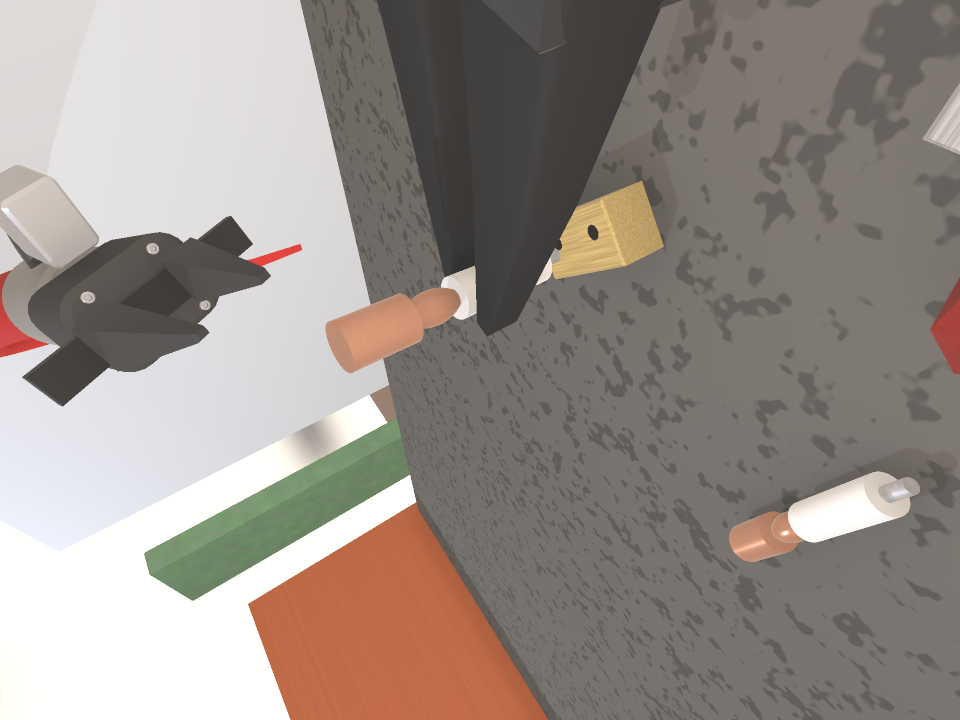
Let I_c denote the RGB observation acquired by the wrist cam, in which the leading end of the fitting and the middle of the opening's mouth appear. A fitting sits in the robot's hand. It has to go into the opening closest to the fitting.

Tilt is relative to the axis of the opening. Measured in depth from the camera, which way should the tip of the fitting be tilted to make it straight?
Toward the camera
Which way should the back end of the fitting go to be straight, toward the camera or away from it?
Away from the camera, by 10°.
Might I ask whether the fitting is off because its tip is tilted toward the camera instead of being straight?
No
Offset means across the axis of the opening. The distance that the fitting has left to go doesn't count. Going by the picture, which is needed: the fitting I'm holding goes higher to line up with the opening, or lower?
higher
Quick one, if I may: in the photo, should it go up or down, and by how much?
Up, 1.2 mm
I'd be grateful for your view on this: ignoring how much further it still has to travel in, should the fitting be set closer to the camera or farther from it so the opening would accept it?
farther
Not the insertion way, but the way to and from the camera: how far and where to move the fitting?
2.5 mm farther from the camera
